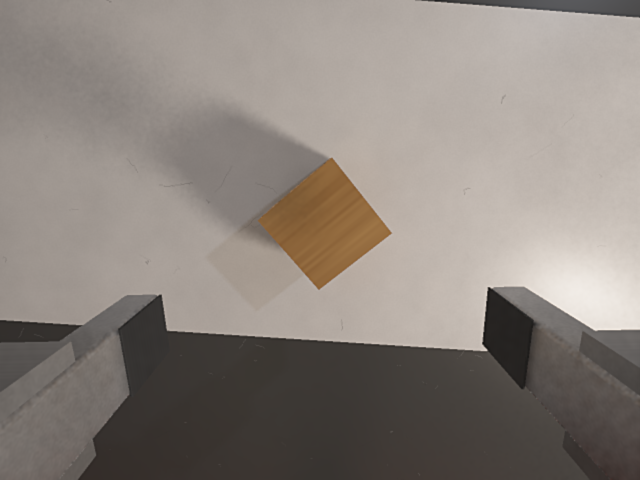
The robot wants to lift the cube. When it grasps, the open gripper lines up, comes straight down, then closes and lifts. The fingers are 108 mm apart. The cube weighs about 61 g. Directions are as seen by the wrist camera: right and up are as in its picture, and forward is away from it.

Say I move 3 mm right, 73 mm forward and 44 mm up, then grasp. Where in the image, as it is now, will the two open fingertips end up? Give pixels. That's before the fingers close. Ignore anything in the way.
(231, 212) and (424, 207)

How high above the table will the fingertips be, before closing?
21 mm

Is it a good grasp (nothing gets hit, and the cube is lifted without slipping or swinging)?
Yes.

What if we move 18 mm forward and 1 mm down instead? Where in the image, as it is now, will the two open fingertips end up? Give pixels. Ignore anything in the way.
(187, 313) and (461, 307)

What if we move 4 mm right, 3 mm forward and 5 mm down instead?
(181, 335) and (490, 328)

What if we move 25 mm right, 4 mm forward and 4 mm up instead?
(242, 308) and (550, 302)

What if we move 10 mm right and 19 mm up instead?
(196, 268) and (515, 261)

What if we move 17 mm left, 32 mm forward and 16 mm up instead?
(160, 267) and (408, 261)

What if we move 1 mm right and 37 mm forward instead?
(205, 302) and (445, 297)

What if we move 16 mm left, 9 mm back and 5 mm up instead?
(100, 313) and (446, 305)

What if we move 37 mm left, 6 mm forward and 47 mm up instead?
(69, 189) and (371, 181)
